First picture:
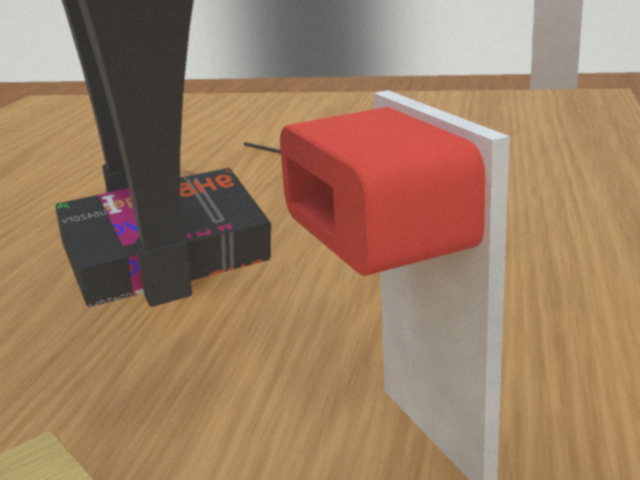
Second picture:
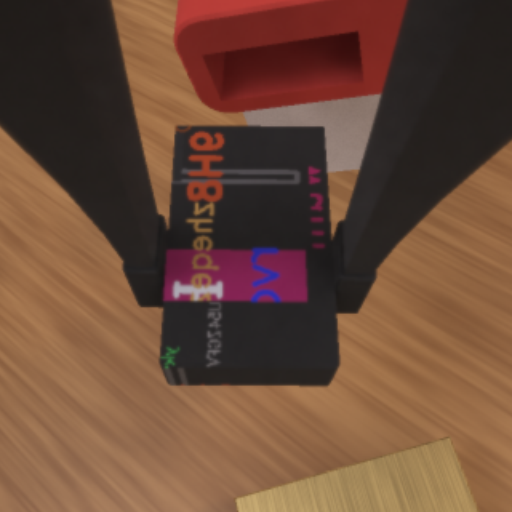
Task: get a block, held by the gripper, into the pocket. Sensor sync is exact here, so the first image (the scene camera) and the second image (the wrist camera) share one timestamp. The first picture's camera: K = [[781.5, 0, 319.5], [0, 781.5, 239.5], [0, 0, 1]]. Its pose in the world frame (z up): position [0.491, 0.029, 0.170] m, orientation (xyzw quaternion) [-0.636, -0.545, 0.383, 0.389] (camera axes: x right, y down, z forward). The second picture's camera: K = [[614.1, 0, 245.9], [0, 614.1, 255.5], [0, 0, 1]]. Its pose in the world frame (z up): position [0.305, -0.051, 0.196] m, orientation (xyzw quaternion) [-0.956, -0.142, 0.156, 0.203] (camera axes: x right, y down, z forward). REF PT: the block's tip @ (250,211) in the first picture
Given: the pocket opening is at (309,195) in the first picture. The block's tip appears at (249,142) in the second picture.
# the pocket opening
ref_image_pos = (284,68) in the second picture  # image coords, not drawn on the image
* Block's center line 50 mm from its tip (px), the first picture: (101,246)
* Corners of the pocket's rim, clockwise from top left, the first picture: (286,155), (332,187), (336,240), (290,203)
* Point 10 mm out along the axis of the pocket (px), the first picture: (281,202)
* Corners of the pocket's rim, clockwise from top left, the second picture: (201,55), (358,31), (363,82), (221,101)
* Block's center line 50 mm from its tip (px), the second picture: (249,333)
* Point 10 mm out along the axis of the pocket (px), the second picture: (284,100)
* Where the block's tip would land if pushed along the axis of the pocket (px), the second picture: (252,87)
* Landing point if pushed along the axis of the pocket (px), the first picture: (299,201)
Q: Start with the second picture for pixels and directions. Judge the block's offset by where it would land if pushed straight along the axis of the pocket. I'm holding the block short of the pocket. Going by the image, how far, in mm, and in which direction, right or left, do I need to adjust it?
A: 8.2 mm, right
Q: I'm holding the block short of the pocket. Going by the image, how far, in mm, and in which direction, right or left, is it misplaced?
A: 8.2 mm, left
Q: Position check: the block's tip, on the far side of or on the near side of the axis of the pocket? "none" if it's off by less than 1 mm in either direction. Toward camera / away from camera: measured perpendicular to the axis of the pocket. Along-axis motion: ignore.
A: Far side
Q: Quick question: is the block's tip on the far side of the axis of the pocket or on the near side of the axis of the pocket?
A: Far side
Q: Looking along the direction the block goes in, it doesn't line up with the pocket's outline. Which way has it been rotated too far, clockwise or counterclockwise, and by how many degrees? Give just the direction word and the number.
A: clockwise 14
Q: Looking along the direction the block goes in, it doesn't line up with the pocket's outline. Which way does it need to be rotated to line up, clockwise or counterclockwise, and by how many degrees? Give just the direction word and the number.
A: counterclockwise 14
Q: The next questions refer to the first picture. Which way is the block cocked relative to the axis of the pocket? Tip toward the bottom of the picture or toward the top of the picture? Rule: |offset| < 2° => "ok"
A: ok
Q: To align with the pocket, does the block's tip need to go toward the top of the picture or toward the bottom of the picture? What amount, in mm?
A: Up, 1.0 mm
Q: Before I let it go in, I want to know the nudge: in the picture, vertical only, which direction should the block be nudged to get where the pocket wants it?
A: Up
